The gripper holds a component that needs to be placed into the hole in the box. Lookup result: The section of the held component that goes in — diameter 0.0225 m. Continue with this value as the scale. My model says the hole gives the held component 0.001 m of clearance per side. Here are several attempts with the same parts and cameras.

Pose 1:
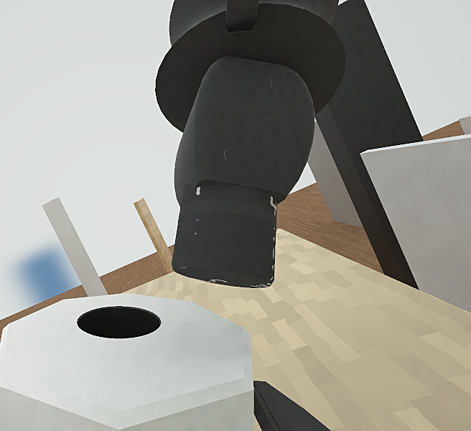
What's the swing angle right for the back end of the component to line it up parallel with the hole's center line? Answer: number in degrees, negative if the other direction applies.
-9

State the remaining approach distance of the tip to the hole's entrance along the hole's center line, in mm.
16.9 mm

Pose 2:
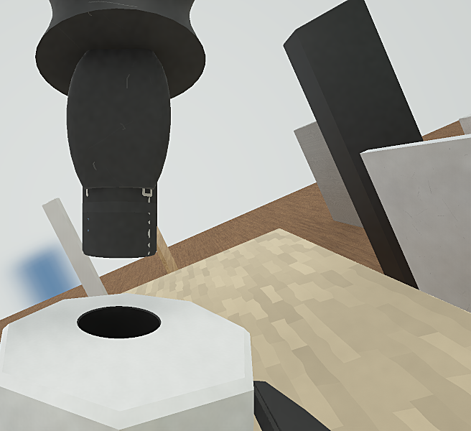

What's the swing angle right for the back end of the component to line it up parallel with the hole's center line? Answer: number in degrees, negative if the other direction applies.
0

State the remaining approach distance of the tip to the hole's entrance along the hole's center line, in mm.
20.2 mm

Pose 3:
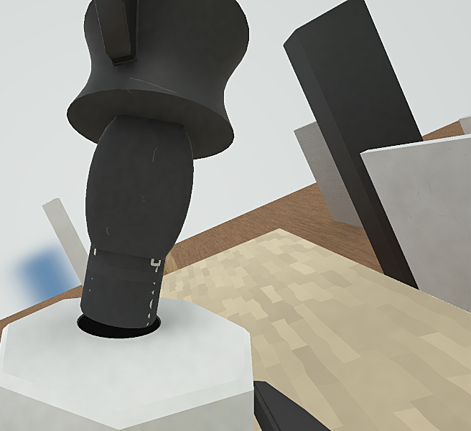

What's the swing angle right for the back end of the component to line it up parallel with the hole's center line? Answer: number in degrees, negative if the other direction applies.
-9

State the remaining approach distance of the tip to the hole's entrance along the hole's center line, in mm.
2.6 mm

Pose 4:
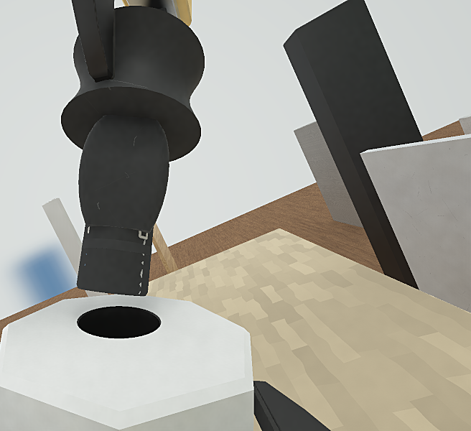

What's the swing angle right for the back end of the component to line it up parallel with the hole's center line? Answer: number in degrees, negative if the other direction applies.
-6

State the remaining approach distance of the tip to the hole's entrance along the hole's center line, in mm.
7.7 mm

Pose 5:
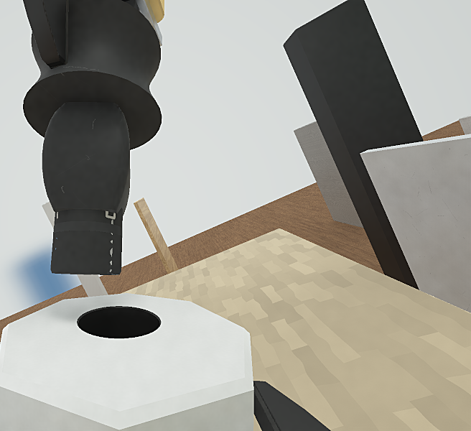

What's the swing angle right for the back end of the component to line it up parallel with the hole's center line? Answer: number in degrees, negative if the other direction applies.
-2

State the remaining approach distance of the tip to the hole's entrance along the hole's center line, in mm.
12.8 mm

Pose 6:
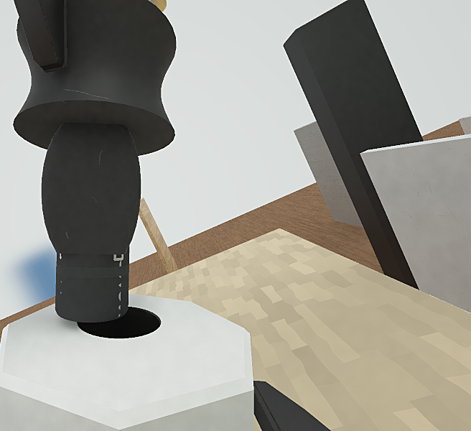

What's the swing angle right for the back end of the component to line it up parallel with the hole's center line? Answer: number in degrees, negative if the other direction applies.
-1

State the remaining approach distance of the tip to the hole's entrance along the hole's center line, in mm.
2.0 mm

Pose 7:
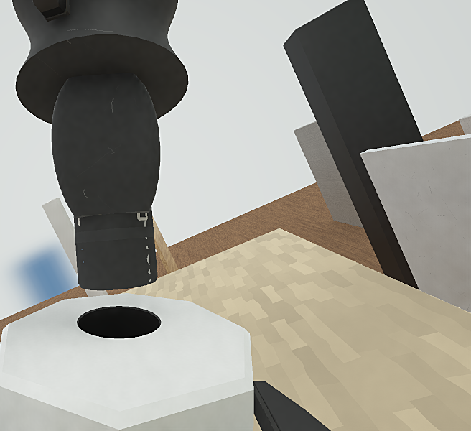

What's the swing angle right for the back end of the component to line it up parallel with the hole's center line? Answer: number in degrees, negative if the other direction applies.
5

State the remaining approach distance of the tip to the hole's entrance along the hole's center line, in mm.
12.5 mm
